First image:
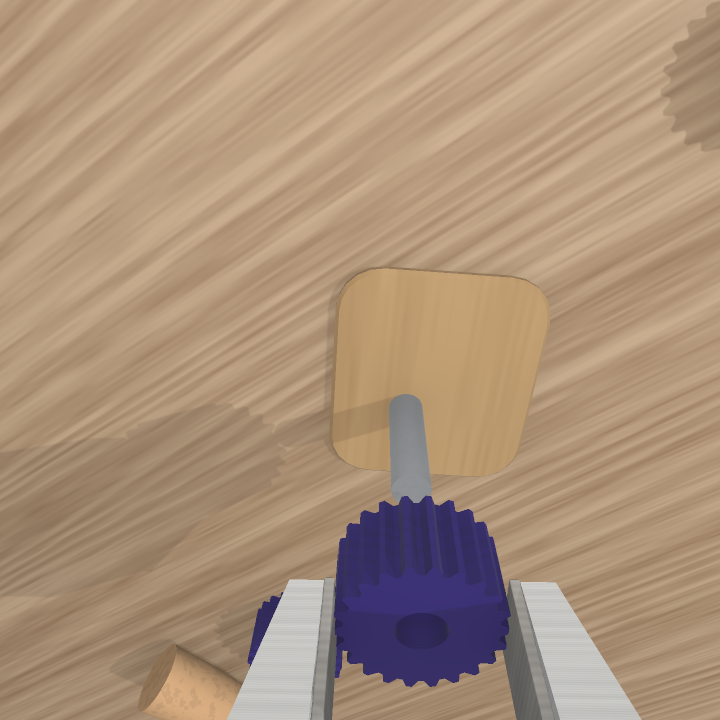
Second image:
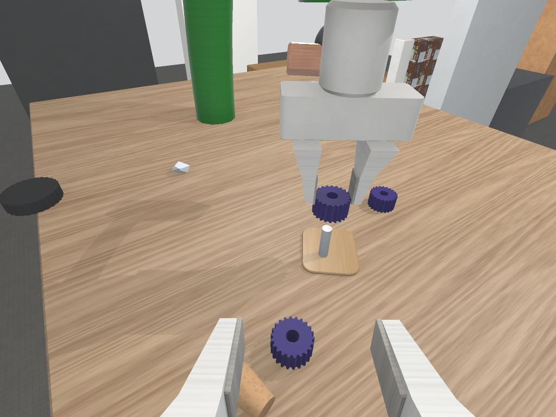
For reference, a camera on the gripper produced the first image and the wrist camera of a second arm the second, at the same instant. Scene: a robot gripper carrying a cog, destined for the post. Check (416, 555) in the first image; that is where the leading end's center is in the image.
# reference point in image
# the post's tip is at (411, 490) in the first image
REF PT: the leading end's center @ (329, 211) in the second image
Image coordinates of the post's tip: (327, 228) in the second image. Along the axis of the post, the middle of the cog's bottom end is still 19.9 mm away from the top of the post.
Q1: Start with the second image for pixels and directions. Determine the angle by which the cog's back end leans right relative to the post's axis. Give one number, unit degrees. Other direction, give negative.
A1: 0
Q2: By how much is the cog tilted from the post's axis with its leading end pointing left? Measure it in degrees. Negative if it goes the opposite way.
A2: 0
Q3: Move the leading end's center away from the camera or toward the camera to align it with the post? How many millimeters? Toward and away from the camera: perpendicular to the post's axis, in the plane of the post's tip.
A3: 0 mm
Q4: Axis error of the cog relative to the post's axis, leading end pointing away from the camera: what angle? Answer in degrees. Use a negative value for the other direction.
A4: 0
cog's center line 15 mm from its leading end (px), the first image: (420, 618)
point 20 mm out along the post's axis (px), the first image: (416, 556)
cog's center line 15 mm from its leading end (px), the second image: (331, 198)
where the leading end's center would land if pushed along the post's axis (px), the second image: (327, 228)
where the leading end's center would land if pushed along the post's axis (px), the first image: (411, 490)
